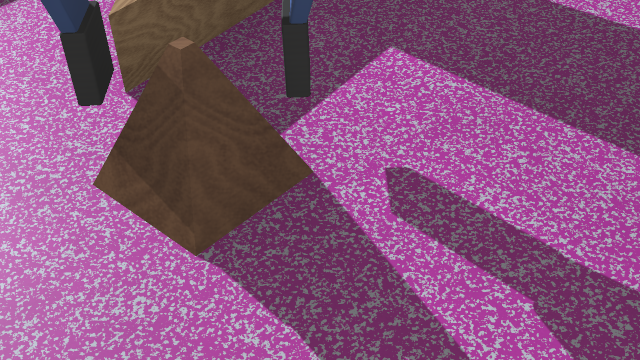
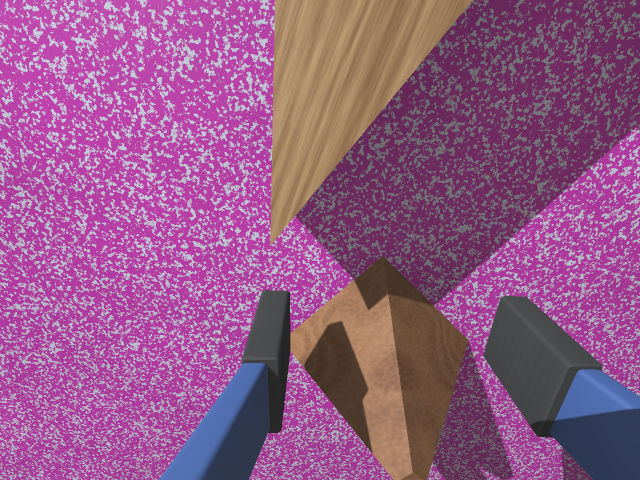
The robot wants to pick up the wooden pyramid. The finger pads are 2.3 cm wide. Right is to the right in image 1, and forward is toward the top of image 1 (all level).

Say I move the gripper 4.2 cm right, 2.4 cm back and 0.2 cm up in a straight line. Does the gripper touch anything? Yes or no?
Yes
